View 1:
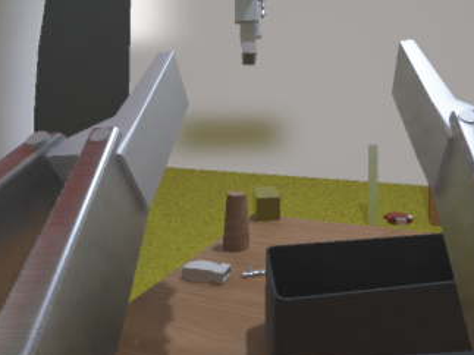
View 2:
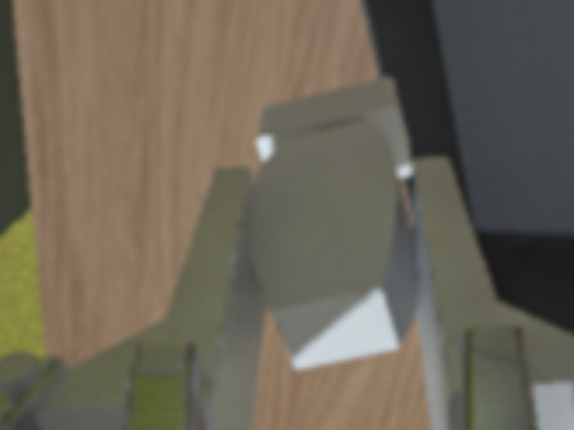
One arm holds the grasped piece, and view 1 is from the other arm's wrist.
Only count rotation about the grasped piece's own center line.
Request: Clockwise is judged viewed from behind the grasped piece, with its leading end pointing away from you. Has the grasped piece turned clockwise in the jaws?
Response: no
